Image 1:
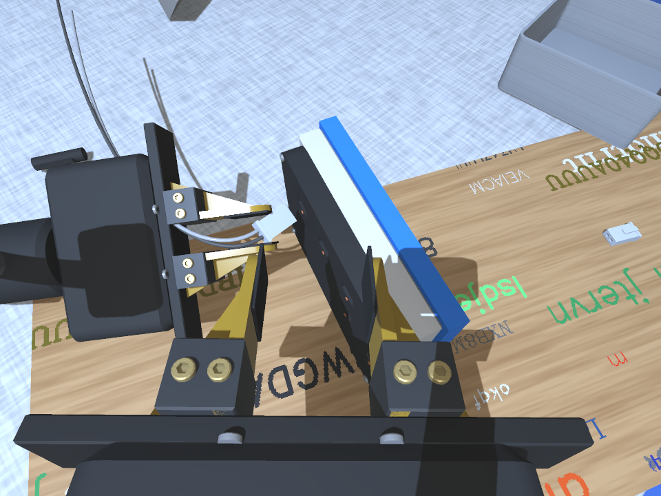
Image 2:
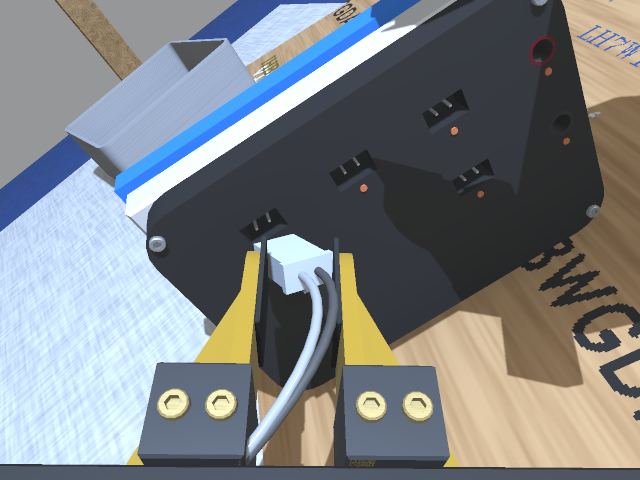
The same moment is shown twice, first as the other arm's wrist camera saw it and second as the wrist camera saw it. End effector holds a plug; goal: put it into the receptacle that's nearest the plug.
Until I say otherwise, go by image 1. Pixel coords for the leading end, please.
[289, 213]

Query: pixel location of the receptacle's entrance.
[301, 205]

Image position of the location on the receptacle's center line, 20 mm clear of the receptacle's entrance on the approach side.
[267, 218]

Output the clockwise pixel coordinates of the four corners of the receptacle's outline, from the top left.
[297, 193], [305, 209], [306, 217], [298, 201]

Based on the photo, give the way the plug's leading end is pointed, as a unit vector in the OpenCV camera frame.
[0.70, -0.56, 0.44]

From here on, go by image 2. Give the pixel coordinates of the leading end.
[274, 250]

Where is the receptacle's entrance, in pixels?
[264, 227]

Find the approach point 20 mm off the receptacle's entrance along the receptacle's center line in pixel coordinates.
[277, 270]

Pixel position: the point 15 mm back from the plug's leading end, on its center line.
[299, 266]

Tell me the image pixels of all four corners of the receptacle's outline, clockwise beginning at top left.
[238, 230], [275, 207], [288, 225], [253, 247]

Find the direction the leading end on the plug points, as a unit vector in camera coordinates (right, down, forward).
[-0.47, -0.24, 0.85]

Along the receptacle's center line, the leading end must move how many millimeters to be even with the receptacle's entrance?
7.7 mm

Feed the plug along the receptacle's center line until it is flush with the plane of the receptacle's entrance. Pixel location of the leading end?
[269, 234]

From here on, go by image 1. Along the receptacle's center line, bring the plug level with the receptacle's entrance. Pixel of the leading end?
[302, 208]

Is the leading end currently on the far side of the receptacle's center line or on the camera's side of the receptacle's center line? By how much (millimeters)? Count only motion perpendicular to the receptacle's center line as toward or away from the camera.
2.4 mm to the far side

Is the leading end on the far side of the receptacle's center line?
yes

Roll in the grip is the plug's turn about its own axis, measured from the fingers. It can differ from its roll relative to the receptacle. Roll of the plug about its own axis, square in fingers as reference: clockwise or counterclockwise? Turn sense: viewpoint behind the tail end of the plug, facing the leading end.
counterclockwise

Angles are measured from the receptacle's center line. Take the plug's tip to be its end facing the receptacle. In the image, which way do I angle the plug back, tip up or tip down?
Tip down

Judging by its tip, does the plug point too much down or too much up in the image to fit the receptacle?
up

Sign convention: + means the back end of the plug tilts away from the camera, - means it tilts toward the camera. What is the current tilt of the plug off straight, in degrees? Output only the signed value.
-17

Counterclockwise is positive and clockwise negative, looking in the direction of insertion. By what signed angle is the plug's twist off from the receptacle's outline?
-30°

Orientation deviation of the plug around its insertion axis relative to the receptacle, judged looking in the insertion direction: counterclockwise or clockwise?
clockwise

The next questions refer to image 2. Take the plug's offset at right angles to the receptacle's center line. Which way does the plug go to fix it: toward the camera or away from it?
Toward the camera, 2.8 mm.
